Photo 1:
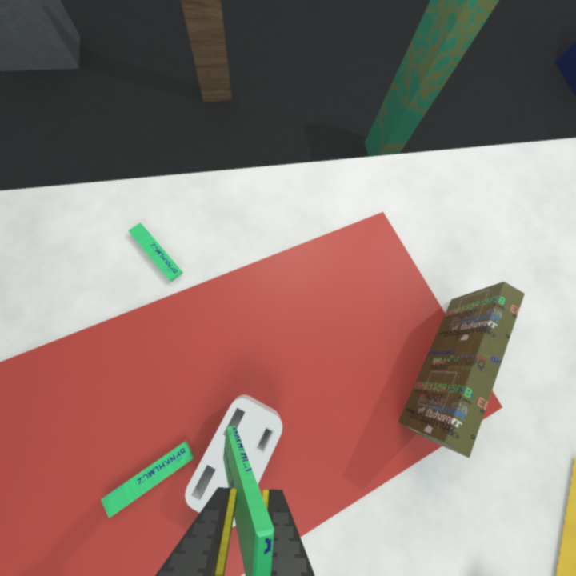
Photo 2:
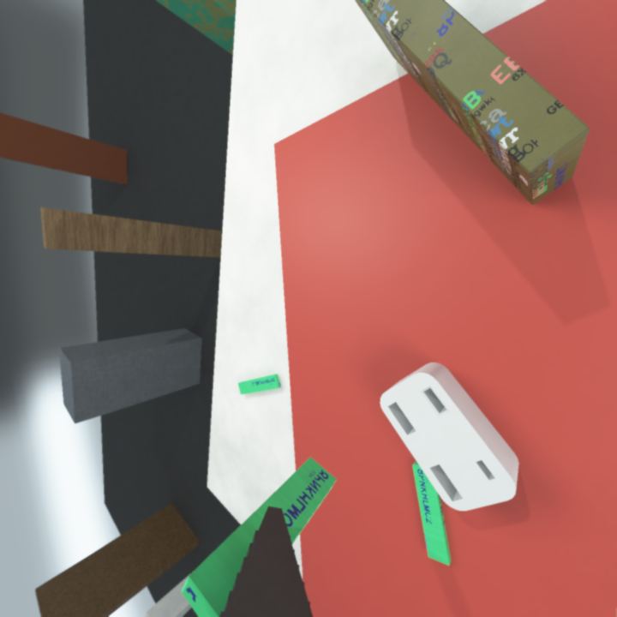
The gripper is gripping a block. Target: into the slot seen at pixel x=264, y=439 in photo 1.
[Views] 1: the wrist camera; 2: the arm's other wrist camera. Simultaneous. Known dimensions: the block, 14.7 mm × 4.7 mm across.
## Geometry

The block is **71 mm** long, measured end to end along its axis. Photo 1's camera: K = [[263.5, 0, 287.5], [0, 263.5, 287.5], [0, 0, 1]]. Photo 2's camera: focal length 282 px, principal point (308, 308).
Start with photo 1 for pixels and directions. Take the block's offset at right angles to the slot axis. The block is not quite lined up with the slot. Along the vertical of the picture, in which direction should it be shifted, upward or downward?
Downward
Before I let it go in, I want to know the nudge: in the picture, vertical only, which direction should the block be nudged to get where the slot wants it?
Down
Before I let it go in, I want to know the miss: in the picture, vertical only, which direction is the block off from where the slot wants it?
Up
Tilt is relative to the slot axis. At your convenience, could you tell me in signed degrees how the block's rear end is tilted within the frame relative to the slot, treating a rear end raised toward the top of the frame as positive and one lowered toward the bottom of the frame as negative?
-8.5°
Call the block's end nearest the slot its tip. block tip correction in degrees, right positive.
13.6
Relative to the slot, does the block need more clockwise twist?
Yes.
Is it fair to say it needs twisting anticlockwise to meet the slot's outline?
No
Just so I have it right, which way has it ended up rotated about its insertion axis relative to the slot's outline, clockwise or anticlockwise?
Anticlockwise
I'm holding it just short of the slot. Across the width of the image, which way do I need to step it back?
To the right.
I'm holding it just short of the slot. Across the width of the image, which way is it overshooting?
To the left.
